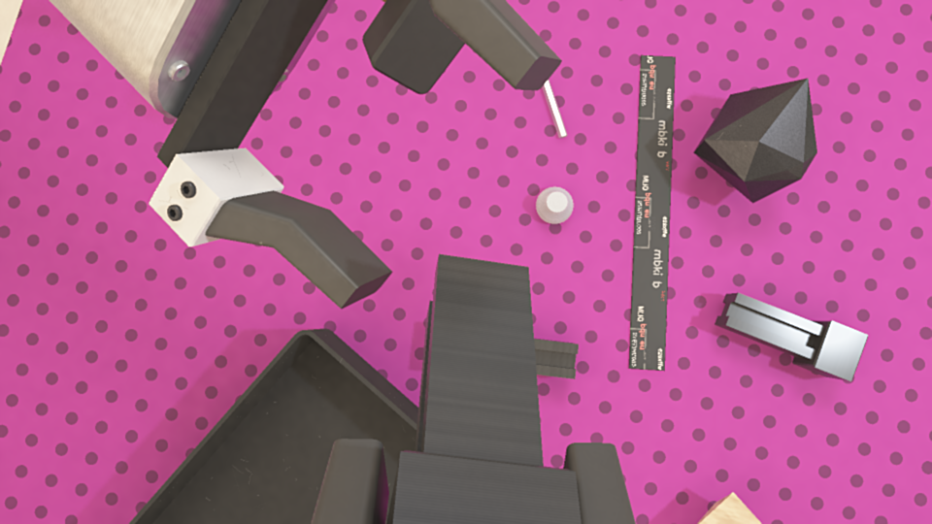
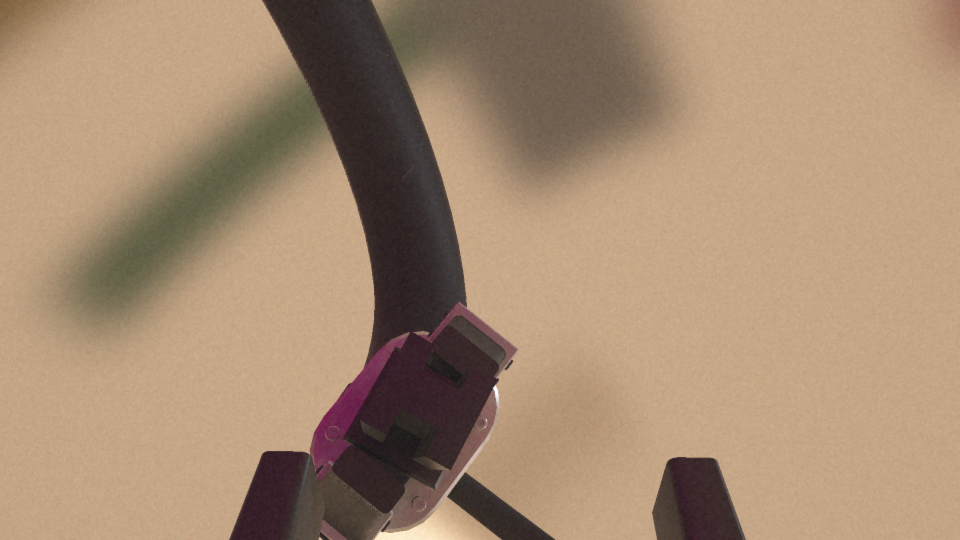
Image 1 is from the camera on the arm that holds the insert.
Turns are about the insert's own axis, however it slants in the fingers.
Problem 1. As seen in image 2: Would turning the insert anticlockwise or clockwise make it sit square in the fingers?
clockwise
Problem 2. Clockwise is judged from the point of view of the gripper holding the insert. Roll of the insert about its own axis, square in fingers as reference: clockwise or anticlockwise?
clockwise
